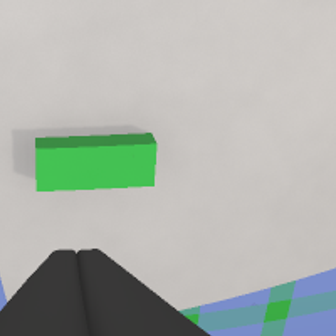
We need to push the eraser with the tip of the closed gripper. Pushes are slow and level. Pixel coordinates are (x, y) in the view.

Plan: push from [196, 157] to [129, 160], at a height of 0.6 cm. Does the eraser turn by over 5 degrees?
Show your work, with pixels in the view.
In the view, it goes mostly left.
The center of mass is at [95, 162].
The push's line passes through the center of mass.
Pushing left, through the center of mass, slides it with almost no turn.
Answer: No
